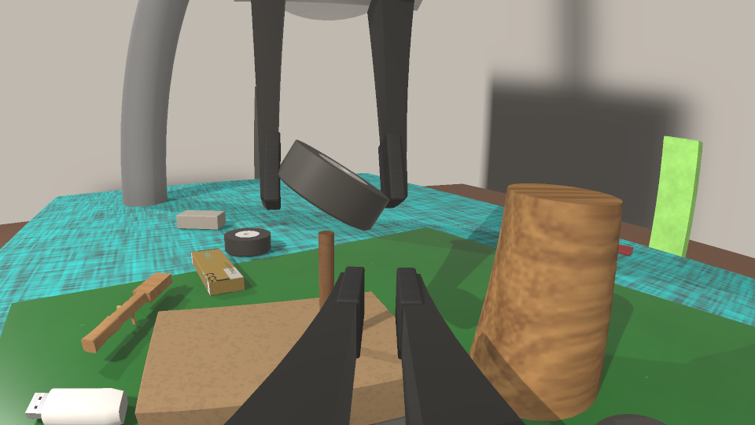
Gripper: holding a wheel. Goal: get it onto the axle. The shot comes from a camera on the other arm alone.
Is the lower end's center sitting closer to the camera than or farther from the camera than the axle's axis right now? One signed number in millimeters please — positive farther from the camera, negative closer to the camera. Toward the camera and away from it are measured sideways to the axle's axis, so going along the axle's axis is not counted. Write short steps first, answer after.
Lower end at (323,200), axle at (326,232)
Gap along the axis ≈ 10.3 mm
Pushed straight on, it lands at (323,228)
Its miss has a component of 4.6 px farther from the camera
Scale that way ≈ 0.73 px/mm
Offset = 4.6 / 0.73 = 6.3 mm
Final answer: 6.3

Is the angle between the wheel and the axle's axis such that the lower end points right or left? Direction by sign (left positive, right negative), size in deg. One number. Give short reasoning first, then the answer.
Lower end at (323,200)
10 mm back along its center line: (337,177)
If it were straight, that would be at (323,173)
The difference has a component of 14.4 px right
At about 2.76 px/mm, that's 14.4 / 2.76 = 5.2 mm
Its top leans asin(5.2 / 10) = 31° that way, so its lower end points left
Final answer: 31

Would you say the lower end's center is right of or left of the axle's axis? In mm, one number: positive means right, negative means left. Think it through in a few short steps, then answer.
Lower end at (323,200), axle at (326,232)
Gap along the axis ≈ 10.3 mm
Pushed straight on, it lands at (323,228)
Its miss has a component of 3.2 px left
Scale that way ≈ 2.74 px/mm
Offset = 3.2 / 2.74 = 1.2 mm
Final answer: -1.2

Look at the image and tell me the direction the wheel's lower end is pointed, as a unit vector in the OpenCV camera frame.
[-0.55, 0.83, 0.11]
